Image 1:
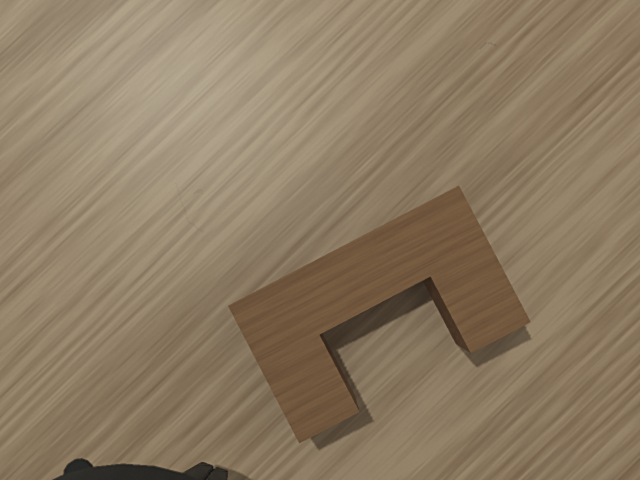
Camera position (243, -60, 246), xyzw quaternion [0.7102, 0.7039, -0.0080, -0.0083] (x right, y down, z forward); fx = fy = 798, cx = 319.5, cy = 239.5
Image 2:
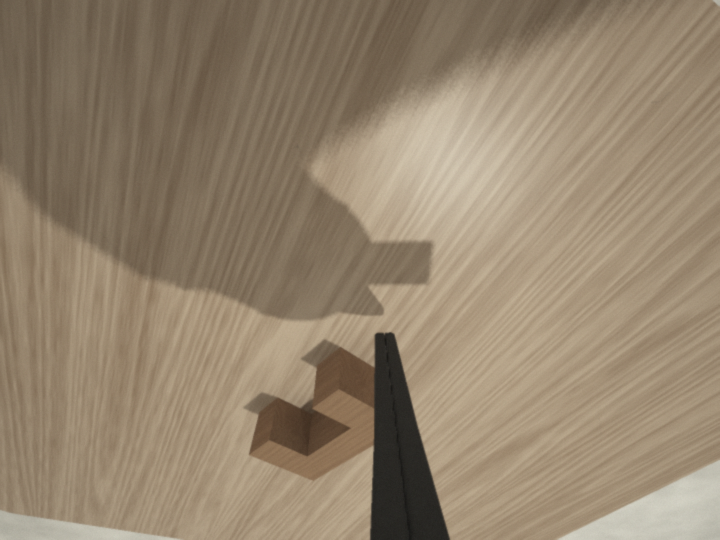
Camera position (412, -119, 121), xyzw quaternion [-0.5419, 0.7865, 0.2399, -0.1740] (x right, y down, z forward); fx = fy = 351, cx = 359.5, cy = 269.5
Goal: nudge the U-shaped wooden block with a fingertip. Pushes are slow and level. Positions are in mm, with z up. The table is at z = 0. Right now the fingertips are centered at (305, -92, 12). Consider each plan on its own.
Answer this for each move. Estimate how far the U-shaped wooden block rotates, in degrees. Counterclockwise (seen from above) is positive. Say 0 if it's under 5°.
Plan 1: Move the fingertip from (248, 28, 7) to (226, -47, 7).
35
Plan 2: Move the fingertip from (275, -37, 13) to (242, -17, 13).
25
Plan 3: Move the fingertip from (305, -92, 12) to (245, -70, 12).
-28
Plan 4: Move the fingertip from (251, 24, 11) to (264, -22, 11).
-13
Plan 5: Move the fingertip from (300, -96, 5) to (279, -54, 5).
15
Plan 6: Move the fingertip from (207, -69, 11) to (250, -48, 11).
0
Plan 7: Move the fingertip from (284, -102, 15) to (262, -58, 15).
0
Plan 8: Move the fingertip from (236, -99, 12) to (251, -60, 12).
13
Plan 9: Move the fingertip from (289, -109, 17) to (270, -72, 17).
0
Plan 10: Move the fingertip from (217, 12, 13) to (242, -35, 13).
9
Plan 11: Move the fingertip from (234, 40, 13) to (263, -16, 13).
-12
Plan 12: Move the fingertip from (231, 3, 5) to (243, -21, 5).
0
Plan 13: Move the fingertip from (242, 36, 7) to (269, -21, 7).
-19
